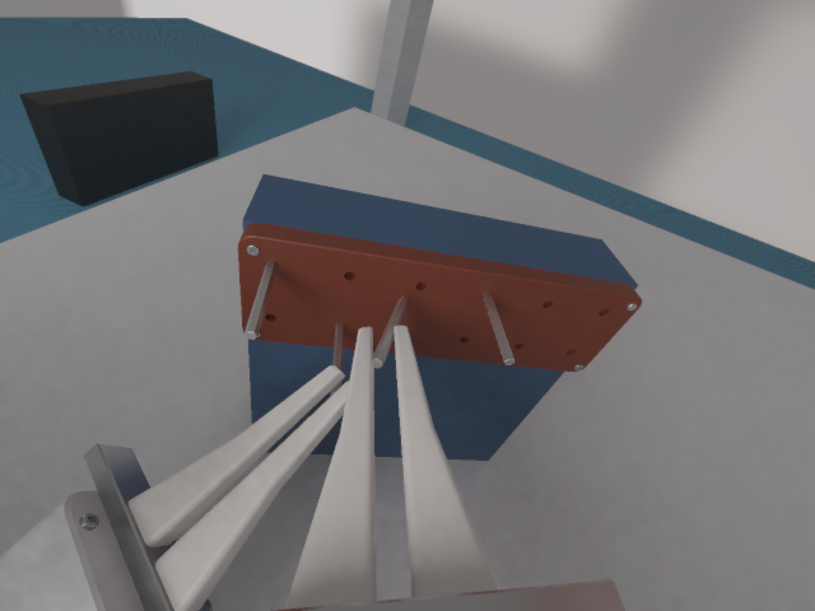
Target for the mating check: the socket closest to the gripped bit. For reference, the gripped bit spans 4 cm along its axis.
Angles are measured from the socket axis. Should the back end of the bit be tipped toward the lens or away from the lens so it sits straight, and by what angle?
Away from the lens, 15°
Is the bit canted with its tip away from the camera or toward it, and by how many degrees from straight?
Tip away from the camera, 15°
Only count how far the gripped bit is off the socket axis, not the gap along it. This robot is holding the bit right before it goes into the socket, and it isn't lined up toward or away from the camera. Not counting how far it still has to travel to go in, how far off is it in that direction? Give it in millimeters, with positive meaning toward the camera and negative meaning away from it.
-2 mm
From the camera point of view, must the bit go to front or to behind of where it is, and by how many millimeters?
To front, 2 mm
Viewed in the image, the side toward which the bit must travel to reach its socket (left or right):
Right
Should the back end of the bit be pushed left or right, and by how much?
Right, 14°
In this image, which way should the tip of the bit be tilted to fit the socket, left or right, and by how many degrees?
Left, 14 degrees
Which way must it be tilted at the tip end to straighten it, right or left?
left
